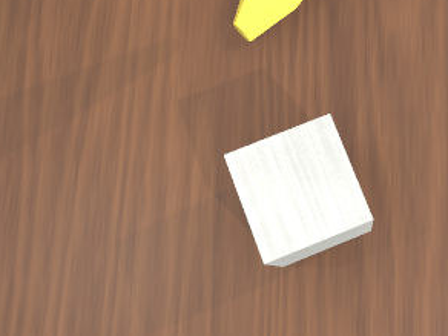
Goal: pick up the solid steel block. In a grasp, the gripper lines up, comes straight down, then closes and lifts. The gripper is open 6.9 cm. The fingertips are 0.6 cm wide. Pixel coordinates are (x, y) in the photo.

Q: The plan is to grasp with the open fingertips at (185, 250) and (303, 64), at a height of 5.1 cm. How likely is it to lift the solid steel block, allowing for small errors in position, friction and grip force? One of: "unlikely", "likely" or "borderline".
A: unlikely
